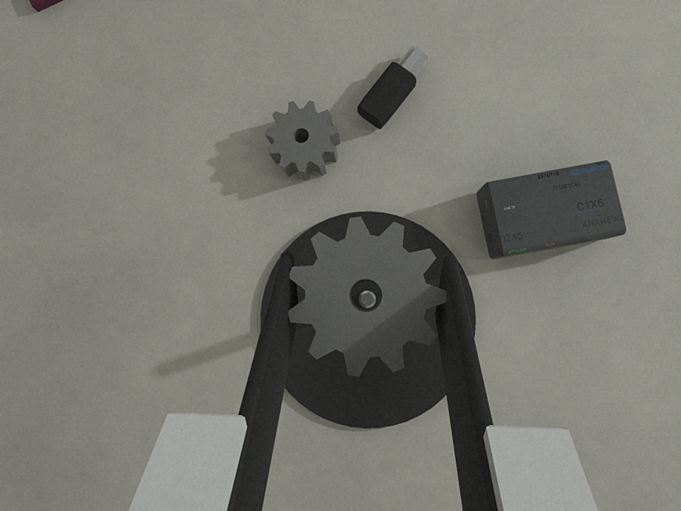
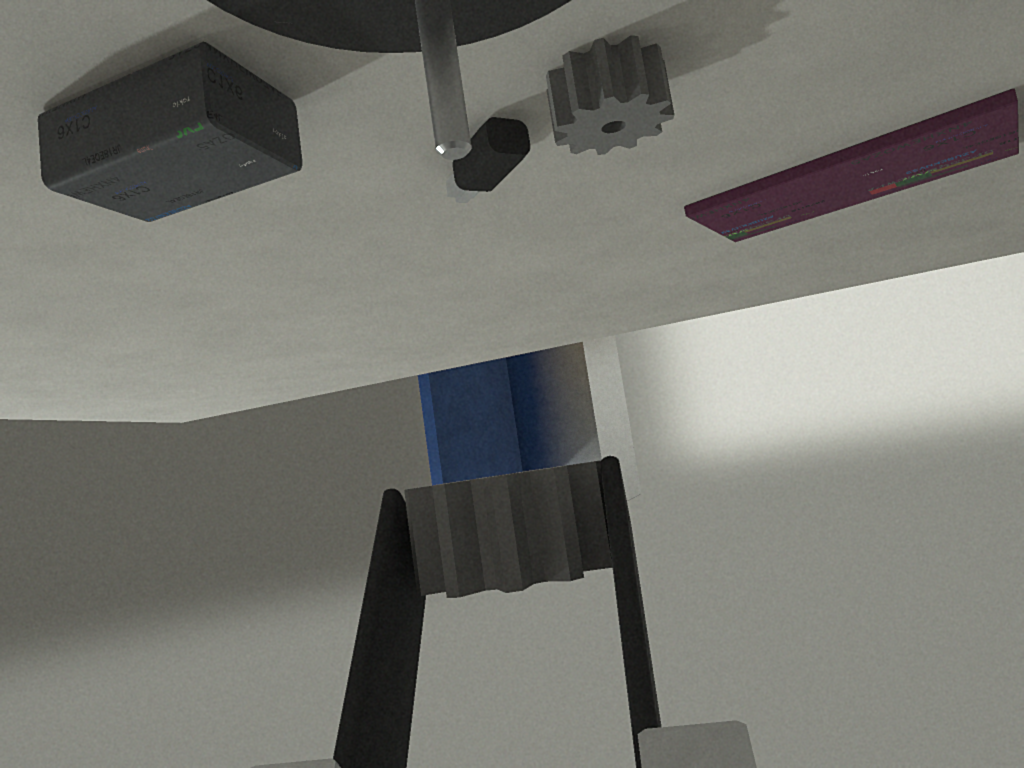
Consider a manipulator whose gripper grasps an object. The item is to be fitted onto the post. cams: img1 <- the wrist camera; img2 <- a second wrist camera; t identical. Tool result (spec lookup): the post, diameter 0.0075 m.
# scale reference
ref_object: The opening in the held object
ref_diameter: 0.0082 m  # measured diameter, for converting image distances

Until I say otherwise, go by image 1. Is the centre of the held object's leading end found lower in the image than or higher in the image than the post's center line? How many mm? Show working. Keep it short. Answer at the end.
Leading end at (365, 295), post at (367, 299)
Gap along the axis ≈ 66.9 mm
Pushed straight on, it lands at (366, 296)
Its miss has a component of 3.0 px up in the image
Scale that way ≈ 2.33 px/mm
Offset = 3.0 / 2.33 = 1.3 mm
Final answer: Higher, 1.3 mm
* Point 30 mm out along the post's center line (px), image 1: (367, 299)
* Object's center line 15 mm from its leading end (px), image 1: (365, 295)
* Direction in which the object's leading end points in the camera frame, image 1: [0.05, 0.10, 0.99]
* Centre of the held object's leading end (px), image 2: (504, 474)
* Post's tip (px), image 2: (454, 153)
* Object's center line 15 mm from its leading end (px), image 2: (515, 551)
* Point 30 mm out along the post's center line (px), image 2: (474, 293)
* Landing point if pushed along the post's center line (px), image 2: (458, 155)
